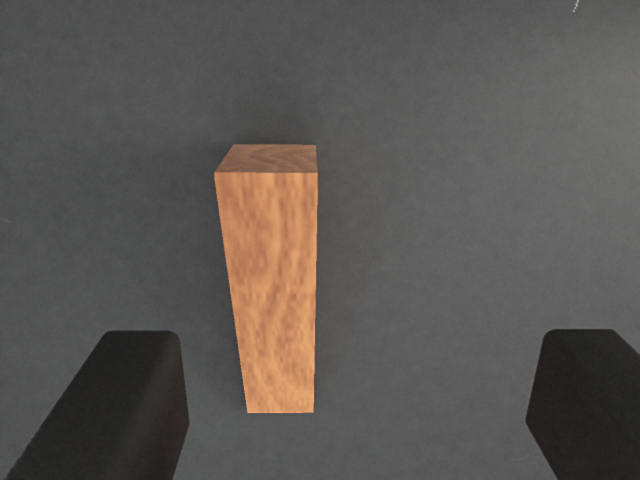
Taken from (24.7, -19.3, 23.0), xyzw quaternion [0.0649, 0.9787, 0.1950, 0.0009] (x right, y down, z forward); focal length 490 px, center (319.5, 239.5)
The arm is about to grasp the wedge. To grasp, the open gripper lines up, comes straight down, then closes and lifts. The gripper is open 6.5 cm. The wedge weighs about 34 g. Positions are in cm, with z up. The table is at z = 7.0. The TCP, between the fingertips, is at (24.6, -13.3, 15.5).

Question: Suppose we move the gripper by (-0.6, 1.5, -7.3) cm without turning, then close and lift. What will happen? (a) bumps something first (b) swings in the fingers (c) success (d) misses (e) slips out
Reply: a

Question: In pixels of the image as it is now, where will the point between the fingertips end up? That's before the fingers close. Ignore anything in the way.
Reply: (361, 271)
